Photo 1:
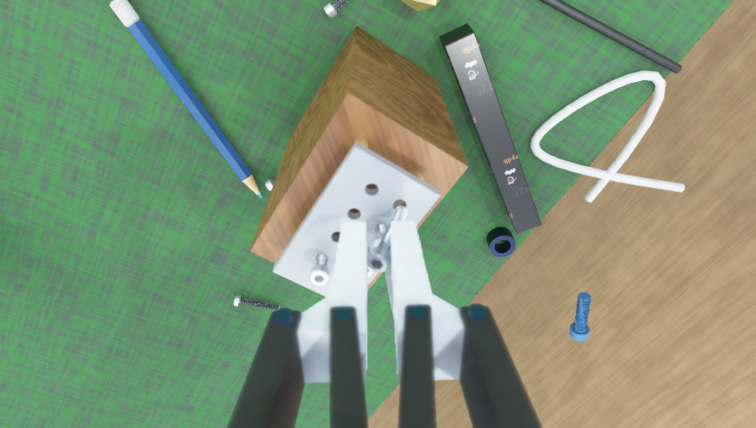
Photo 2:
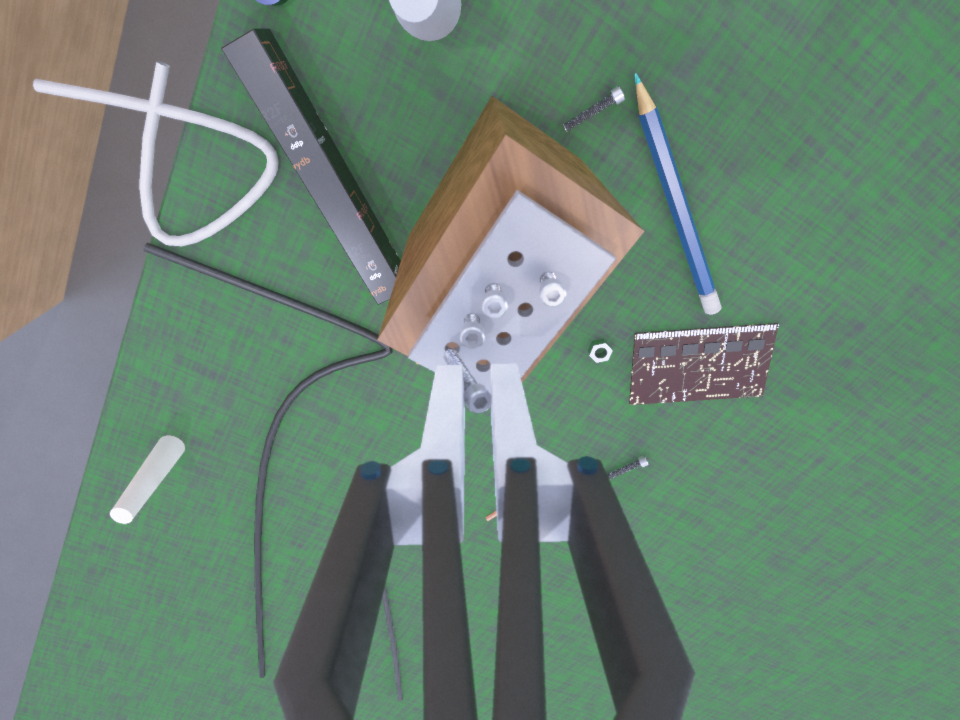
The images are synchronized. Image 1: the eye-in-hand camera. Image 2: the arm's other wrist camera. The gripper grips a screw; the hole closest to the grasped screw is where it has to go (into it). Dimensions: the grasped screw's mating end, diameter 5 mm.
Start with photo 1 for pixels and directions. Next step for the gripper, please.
Swing the screw's rear end 18° to the right, pivoting on its tip. Shift the screw 0.6 mm to the left. Then slide it straight in.
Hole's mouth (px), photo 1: (399, 205)
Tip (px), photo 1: (402, 211)
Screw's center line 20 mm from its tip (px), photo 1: (387, 242)
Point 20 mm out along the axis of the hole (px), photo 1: (402, 233)
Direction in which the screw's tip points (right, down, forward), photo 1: [0.29, -0.55, 0.78]
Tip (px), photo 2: (450, 355)
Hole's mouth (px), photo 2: (452, 348)
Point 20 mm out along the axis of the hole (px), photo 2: (450, 379)
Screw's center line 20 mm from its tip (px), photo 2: (467, 382)
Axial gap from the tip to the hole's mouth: 4.6 mm
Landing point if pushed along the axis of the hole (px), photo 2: (450, 348)
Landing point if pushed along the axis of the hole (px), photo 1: (401, 205)
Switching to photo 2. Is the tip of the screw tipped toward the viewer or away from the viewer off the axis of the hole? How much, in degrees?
4° away
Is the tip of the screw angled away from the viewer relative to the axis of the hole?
Yes
